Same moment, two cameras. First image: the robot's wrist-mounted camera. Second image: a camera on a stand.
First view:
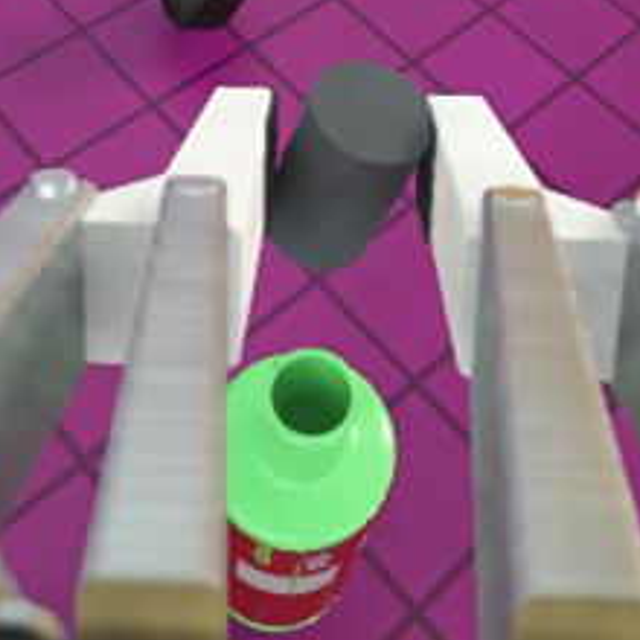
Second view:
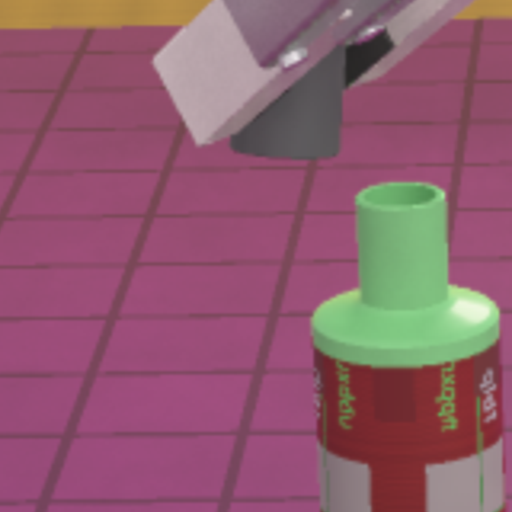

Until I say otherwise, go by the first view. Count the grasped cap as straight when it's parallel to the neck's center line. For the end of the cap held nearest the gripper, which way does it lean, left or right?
right

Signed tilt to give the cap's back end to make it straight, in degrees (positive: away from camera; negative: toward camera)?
-5°

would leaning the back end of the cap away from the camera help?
no

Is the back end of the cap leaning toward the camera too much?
No

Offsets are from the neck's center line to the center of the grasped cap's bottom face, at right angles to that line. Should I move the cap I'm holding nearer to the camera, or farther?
I should move it nearer.

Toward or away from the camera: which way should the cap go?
Toward the camera
